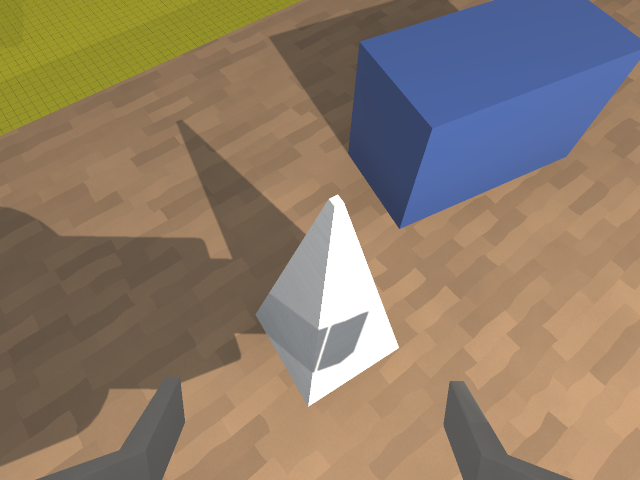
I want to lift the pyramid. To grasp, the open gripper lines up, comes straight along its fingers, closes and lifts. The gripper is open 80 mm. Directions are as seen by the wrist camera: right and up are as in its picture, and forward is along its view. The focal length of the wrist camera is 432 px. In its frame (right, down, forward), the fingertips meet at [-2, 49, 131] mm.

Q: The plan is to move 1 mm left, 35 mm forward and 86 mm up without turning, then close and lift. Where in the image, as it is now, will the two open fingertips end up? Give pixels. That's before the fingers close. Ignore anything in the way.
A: [210, 142] and [418, 146]

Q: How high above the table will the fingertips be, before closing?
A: 92 mm

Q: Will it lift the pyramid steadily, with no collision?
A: No

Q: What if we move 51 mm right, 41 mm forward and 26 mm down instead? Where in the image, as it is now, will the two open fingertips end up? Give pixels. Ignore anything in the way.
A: [344, 428] and [545, 430]

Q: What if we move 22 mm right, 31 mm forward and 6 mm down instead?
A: [267, 386] and [481, 389]

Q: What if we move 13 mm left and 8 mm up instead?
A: [140, 375] and [404, 378]

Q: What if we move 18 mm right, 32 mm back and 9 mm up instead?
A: [216, 413] and [563, 417]

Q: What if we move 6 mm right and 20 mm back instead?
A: [181, 428] and [491, 432]

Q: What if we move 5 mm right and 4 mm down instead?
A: [198, 413] and [461, 417]
